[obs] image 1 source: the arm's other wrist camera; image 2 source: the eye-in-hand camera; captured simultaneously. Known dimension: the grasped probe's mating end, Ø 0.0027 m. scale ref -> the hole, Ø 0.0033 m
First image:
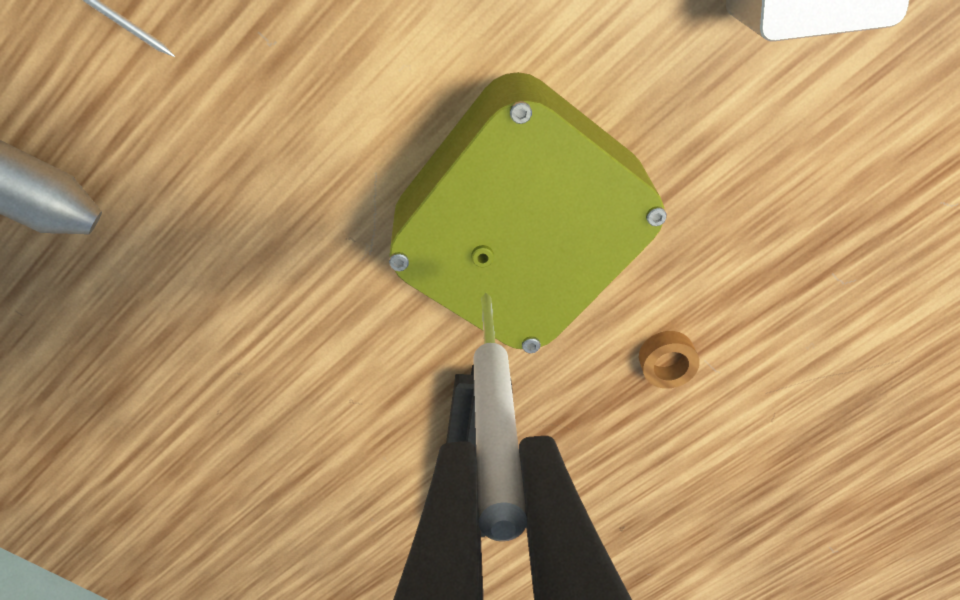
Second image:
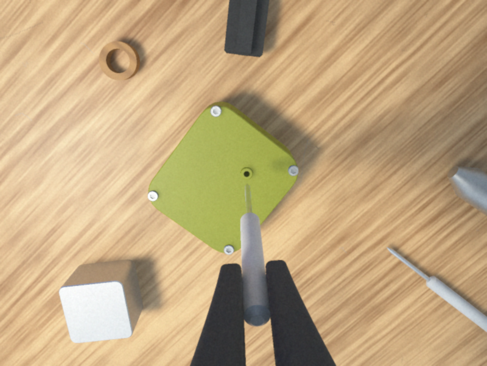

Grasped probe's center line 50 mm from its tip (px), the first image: [492, 383]
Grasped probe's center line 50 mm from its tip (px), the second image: [251, 235]
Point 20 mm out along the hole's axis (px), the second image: [247, 183]
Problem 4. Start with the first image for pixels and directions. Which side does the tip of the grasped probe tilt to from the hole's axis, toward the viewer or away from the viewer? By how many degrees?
Away, 9°
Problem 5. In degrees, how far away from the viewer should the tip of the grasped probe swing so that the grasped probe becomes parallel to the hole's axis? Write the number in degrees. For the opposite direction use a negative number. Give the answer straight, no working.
-9
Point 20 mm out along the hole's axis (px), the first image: [486, 293]
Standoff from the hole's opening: 19.8 mm
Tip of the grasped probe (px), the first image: [485, 293]
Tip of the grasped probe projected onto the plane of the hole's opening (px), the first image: [482, 258]
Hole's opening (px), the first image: [482, 258]
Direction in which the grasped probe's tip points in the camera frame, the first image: [-0.02, -0.40, 0.92]
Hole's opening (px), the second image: [246, 174]
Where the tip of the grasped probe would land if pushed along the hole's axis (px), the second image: [246, 174]
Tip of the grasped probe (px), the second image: [247, 183]
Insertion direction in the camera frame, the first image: [-0.04, -0.53, 0.84]
